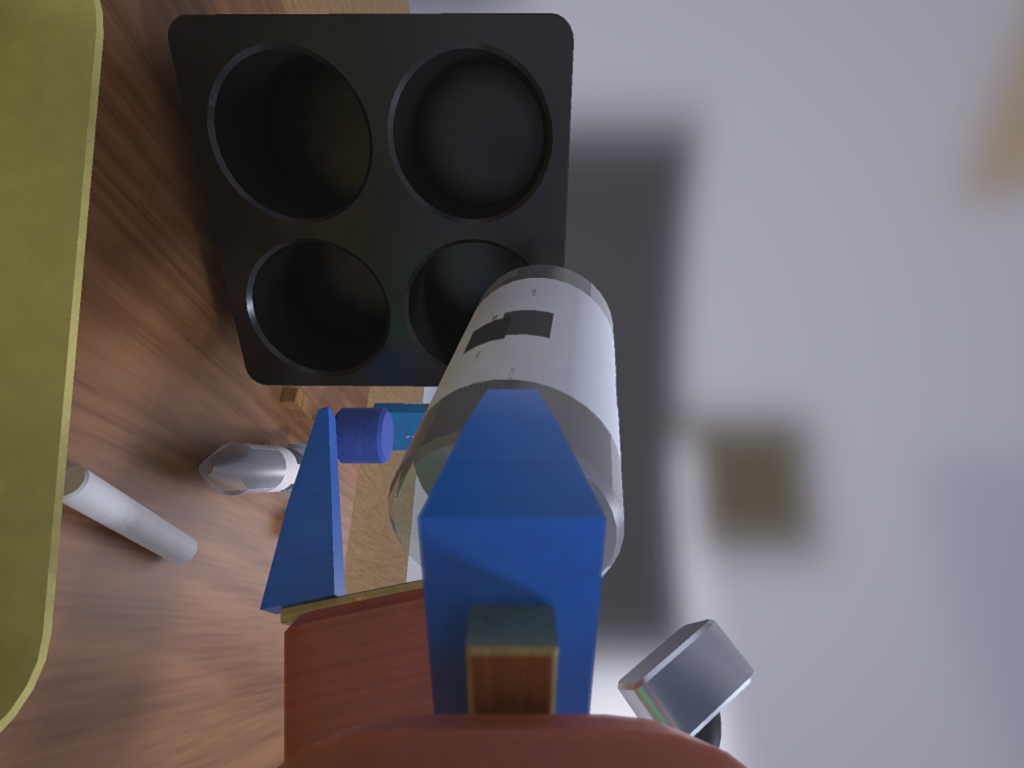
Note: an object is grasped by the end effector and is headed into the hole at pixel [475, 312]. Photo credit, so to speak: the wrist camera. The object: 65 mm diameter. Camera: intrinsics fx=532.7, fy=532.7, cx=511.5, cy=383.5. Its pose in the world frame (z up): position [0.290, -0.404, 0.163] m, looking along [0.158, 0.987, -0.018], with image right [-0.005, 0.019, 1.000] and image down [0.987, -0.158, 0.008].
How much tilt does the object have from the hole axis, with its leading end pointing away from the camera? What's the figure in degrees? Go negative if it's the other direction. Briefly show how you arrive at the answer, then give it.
If it were straight, the object would be seen about 20° from end-on
It's seen about 26° from end-on
Its rear end leans 26 - 20 = 6° away from the camera, so its leading end points towards the camera
=> -6

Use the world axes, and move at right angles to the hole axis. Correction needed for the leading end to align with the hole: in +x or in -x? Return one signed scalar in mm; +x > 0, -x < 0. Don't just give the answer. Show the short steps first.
Move right ≈ -33.8 mm, along [0.08, 0.02, 1.00]
Move away from the camera ≈ 1.1 mm, along [0.96, 0.28, -0.08]
x: -33.8 × 0.08 + 1.1 × 0.96 = -1.6 mm
=> -1.6

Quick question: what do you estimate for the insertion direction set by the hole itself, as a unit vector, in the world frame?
[-0.28, 0.96, 0.00]

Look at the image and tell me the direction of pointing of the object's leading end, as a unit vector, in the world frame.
[-0.37, 0.92, 0.12]

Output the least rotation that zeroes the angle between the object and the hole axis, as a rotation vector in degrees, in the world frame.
[-6, -2, -5]

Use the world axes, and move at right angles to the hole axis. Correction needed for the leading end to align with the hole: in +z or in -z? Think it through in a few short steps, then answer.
Move right ≈ -33.8 mm, along [0.08, 0.02, 1.00]
Move away from the camera ≈ 1.1 mm, along [0.96, 0.28, -0.08]
z: -33.8 × 1.0 + 1.1 × -0.08 = -33.9 mm
=> -z

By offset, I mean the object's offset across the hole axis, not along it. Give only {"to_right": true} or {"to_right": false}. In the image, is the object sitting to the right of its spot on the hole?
{"to_right": true}

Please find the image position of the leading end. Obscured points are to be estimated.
(543, 329)

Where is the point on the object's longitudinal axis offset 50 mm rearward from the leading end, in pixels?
(532, 383)

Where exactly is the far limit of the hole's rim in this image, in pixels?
(472, 374)

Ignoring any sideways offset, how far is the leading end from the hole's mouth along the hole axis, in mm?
20.6 mm

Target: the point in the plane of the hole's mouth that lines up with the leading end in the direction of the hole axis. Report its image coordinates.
(541, 316)

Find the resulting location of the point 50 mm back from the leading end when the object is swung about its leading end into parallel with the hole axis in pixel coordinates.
(547, 373)

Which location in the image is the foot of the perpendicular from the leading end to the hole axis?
(471, 326)
